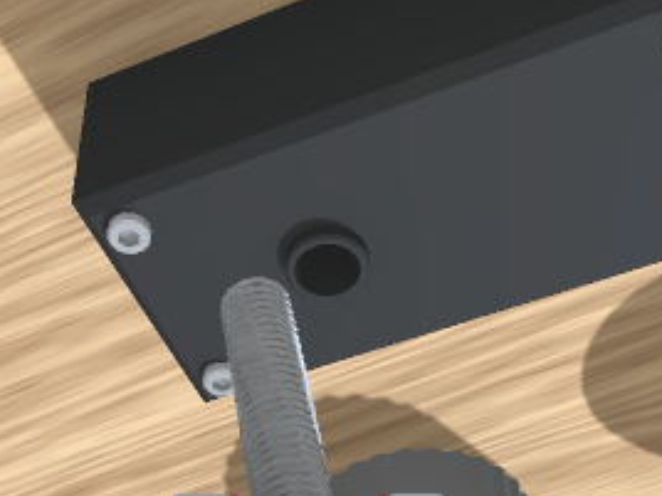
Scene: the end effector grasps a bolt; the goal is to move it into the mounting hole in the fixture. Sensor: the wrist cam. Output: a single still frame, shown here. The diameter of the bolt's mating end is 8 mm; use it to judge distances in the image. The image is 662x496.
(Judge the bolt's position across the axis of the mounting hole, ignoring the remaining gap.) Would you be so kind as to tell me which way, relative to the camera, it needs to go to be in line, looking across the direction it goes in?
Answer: Away from the camera
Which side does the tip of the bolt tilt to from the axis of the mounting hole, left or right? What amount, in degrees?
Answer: left, 7 degrees
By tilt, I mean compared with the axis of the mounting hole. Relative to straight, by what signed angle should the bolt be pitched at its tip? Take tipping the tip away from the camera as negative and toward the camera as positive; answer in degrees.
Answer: +2°
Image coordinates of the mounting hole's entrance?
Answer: (327, 270)
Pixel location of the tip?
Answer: (255, 304)
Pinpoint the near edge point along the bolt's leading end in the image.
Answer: (253, 276)
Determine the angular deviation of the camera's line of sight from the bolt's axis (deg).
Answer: 40 degrees
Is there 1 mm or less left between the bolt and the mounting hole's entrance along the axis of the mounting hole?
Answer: no
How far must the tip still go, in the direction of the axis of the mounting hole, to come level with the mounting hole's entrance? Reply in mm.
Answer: 22.6 mm
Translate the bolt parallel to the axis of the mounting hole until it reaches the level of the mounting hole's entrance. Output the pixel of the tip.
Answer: (256, 179)
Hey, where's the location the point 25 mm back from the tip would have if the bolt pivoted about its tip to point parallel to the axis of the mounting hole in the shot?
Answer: (254, 473)
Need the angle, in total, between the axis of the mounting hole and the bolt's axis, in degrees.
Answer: 7 degrees
